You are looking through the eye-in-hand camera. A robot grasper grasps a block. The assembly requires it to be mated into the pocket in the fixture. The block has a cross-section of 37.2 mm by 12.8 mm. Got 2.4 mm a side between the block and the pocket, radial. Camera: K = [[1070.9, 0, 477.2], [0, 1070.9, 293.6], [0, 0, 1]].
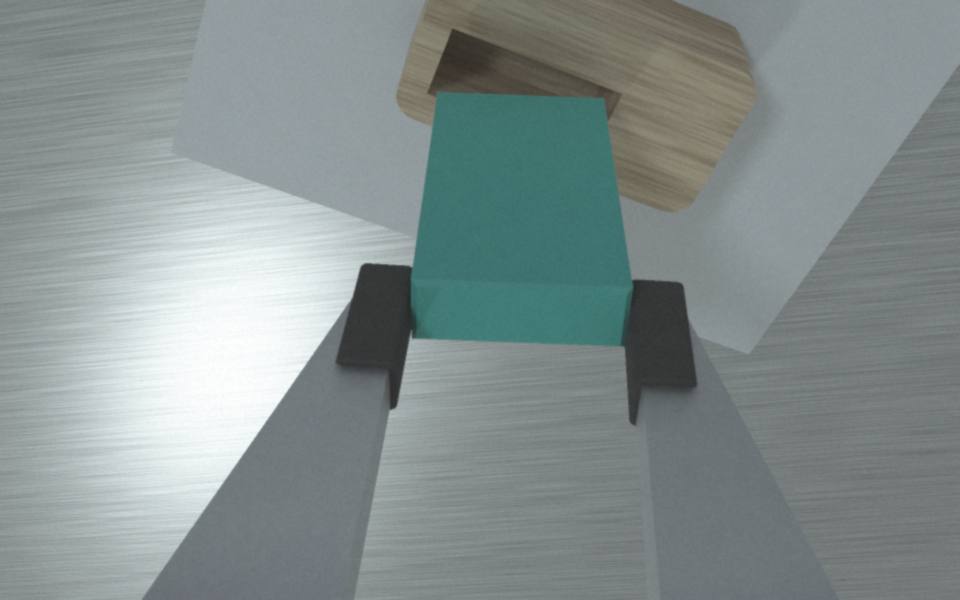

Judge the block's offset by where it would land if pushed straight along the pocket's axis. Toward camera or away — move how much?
2 mm toward the camera.
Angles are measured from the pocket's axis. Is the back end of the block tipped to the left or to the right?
right
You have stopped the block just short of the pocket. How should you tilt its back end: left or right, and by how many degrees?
Left, 2°
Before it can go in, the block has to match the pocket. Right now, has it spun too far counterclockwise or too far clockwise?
counterclockwise
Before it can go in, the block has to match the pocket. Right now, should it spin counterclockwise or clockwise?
clockwise
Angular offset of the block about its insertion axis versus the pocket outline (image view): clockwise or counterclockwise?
counterclockwise
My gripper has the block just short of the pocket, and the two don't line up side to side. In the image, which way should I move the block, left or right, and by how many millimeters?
Right, 1 mm
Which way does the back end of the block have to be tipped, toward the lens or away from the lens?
Away from the lens
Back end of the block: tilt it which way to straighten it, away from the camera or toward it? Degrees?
Away from the camera, 2°
